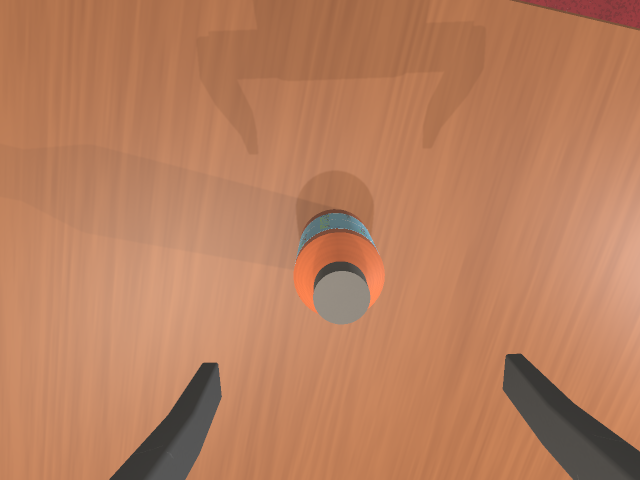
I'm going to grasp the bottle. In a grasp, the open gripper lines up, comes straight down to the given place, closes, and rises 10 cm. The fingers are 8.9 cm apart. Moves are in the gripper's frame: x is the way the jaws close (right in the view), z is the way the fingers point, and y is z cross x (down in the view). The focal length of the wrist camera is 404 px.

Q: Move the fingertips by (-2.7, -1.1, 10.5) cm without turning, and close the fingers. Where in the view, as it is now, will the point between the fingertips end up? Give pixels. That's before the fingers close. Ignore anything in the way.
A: (294, 252)

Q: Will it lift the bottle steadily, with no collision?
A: No

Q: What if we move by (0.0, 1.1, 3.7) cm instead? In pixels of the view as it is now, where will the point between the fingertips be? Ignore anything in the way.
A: (353, 347)

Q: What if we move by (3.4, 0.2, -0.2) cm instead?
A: (473, 384)

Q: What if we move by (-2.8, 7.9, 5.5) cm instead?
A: (295, 454)
